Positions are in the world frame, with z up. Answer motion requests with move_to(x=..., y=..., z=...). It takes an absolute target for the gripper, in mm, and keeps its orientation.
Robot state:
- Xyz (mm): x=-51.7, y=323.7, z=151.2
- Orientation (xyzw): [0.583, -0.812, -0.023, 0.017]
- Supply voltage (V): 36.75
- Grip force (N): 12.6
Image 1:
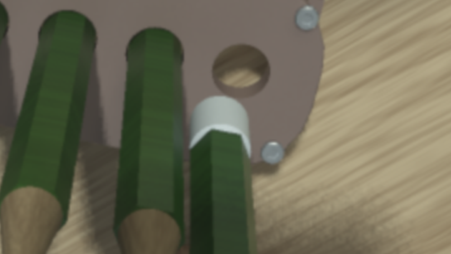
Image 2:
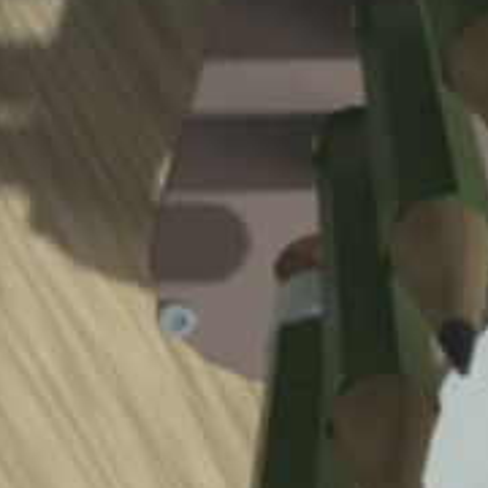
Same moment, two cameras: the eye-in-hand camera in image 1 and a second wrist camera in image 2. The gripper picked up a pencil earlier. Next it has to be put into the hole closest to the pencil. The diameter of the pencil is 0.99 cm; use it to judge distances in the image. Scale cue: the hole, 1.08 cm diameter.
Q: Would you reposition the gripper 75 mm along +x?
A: move_to(x=23.3, y=323.7, z=151.2)
